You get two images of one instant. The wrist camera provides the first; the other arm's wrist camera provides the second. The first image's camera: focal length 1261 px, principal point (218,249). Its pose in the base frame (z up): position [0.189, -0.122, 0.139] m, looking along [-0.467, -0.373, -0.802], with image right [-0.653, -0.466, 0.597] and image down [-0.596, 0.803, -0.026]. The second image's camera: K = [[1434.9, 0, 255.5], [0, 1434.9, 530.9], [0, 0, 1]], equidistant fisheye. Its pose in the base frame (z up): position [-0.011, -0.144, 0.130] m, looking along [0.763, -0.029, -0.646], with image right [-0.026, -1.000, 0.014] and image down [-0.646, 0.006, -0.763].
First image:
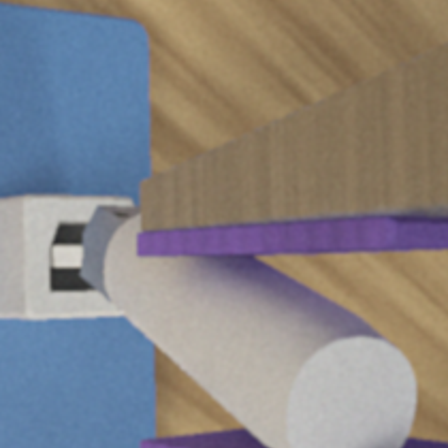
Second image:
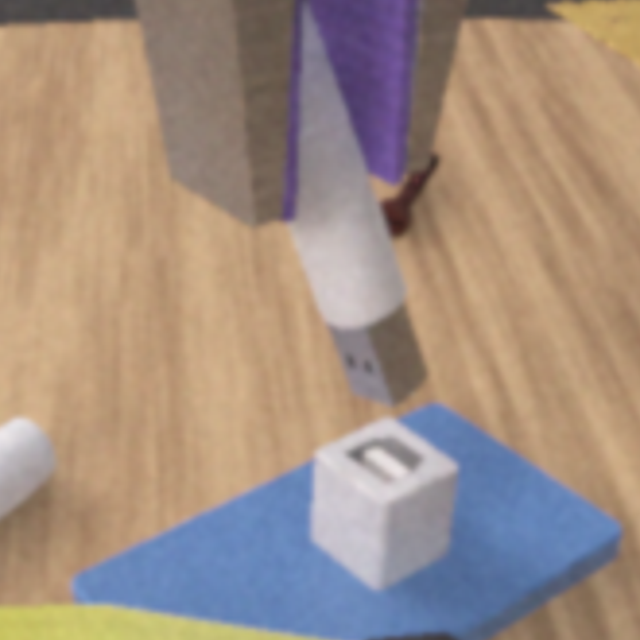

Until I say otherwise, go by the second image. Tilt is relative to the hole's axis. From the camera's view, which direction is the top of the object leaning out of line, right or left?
Left
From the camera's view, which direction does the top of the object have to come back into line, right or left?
Right
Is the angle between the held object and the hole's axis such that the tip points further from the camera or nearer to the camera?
Nearer
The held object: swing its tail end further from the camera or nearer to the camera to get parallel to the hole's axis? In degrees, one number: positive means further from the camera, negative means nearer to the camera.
-1.8
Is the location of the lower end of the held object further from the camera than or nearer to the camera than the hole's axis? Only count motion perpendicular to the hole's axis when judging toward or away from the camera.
Further
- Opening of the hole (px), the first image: (83,256)
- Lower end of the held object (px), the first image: (120,240)
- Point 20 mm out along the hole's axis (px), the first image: (189,251)
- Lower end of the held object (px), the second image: (394,386)
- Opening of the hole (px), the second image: (387,457)
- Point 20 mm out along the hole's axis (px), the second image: (398,324)
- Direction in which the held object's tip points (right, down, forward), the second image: [0.33, 0.76, 0.55]
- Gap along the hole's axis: 9.7 mm
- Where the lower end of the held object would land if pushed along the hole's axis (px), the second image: (388,448)
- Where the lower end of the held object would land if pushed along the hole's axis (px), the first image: (72,243)
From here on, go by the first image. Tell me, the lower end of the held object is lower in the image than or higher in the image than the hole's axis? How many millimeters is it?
Higher, 1.5 mm
